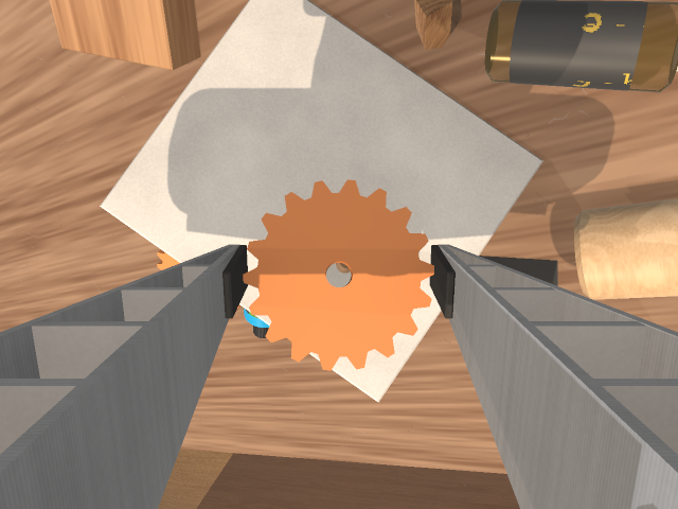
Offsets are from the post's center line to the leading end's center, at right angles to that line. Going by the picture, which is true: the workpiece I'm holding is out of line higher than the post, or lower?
lower
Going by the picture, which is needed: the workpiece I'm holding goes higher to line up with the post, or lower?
higher
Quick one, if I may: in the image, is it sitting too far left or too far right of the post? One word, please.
left
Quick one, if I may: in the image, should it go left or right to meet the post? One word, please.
right
